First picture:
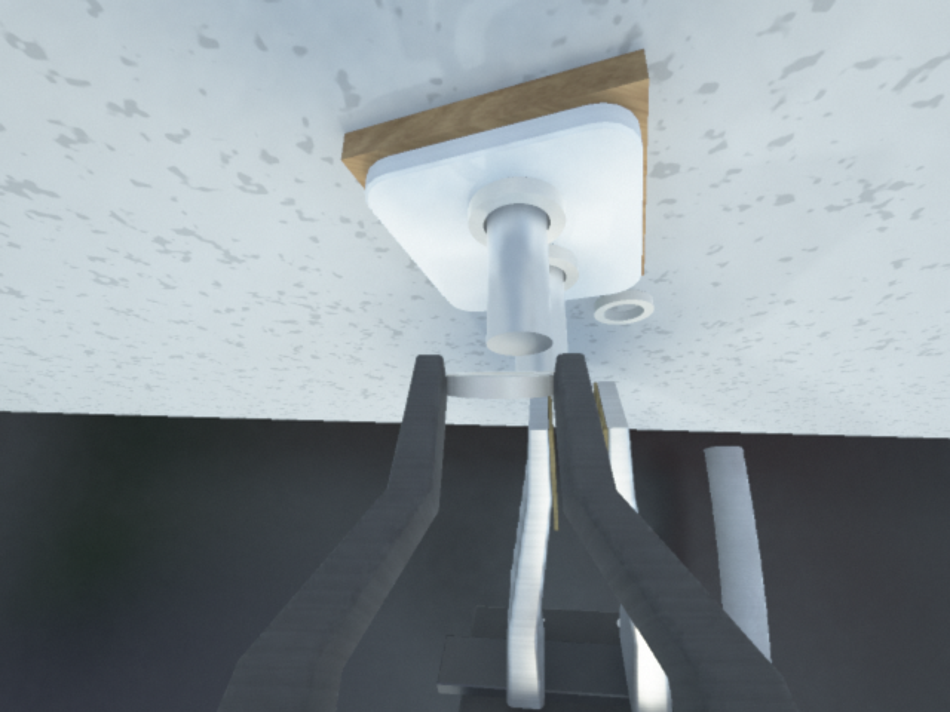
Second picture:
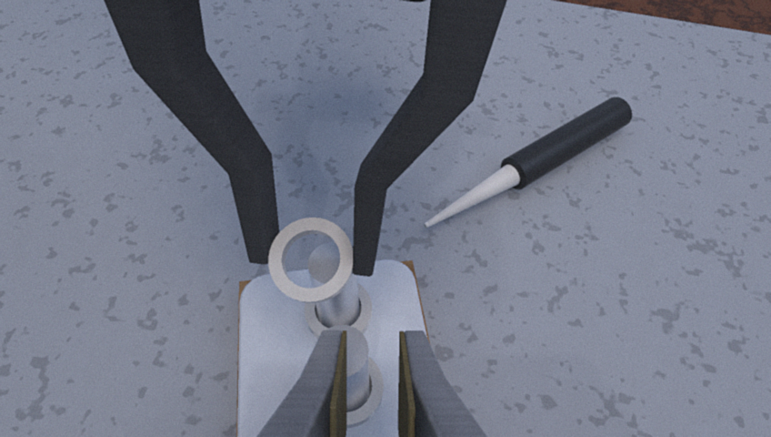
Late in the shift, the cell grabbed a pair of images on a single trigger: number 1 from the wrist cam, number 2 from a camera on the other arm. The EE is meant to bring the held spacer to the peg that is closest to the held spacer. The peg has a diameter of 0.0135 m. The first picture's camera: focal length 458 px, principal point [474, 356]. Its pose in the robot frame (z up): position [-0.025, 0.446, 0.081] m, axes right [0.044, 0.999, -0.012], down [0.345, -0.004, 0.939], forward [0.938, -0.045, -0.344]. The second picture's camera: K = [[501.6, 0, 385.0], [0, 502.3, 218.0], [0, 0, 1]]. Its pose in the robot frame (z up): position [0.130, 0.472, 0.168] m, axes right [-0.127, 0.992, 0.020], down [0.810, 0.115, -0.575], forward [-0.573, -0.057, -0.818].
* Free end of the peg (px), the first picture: [519, 344]
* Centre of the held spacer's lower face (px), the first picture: [499, 373]
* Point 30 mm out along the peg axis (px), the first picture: [523, 498]
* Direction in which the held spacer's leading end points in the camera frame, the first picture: [-0.01, -1.00, 0.00]
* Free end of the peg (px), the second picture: [332, 262]
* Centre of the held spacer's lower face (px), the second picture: [313, 261]
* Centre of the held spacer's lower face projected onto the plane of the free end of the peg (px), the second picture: [315, 271]
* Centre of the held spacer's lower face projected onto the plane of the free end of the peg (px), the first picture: [499, 350]
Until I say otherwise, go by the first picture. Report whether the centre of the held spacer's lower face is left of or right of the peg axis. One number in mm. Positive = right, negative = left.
-4.2
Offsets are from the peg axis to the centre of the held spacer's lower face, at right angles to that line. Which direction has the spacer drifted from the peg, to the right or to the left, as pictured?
It has drifted to the left.
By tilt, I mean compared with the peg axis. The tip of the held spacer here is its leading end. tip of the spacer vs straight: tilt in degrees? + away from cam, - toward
-20°
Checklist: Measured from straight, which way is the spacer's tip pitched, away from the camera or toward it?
The tip is pitched 20° toward the camera.
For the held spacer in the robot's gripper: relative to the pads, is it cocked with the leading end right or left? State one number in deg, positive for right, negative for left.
0
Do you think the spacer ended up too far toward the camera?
No
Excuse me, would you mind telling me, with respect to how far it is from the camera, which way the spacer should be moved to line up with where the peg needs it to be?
Nearer the camera
